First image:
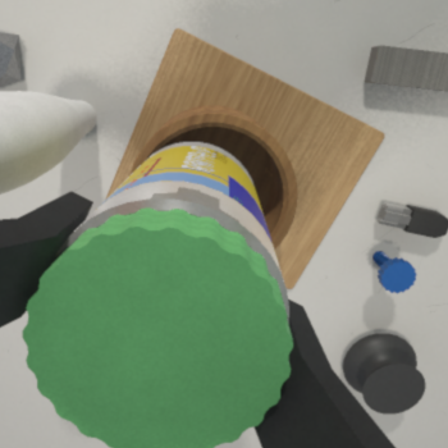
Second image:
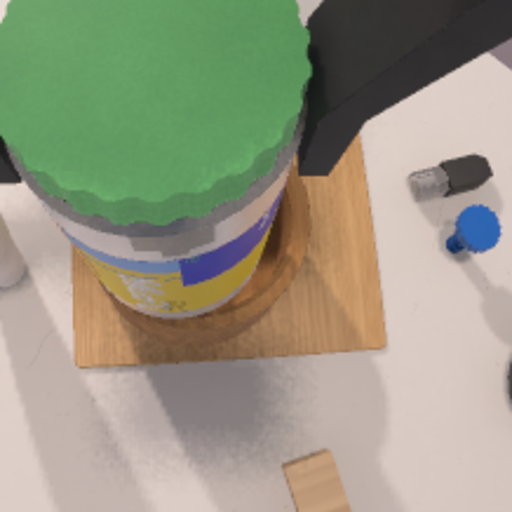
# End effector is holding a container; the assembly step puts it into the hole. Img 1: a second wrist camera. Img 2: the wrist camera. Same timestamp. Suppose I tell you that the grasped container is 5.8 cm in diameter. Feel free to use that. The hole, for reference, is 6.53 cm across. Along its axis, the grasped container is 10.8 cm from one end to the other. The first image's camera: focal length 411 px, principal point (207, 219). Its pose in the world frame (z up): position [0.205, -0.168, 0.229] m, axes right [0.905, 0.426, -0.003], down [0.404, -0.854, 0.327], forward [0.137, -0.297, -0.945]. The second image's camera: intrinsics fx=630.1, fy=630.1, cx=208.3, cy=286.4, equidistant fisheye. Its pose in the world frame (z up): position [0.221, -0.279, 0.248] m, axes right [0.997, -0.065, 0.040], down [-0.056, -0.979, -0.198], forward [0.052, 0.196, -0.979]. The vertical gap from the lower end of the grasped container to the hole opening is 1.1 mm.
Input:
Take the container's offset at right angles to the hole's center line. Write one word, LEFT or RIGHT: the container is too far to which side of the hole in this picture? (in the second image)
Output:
LEFT
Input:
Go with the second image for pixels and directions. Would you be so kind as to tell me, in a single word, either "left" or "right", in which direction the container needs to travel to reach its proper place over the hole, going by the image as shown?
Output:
right
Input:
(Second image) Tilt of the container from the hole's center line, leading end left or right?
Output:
Right
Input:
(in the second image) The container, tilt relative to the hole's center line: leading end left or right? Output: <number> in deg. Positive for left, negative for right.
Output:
-2
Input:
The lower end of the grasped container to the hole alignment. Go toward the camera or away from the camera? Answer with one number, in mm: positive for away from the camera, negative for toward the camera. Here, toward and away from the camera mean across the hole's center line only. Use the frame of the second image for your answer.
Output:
6.3
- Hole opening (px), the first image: (212, 200)
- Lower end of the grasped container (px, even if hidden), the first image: (192, 205)
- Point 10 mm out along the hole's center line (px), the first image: (212, 206)
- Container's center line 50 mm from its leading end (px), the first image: (182, 247)
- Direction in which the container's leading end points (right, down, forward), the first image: [0.03, -0.31, 0.95]
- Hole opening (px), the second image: (195, 213)
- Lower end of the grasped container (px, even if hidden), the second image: (174, 231)
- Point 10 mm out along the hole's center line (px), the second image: (196, 204)
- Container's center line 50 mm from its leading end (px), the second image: (165, 174)
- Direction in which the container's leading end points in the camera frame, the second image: [0.00, 0.20, 0.98]
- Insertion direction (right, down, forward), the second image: [-0.04, 0.20, 0.98]
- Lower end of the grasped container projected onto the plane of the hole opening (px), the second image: (175, 232)
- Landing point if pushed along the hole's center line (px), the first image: (192, 204)
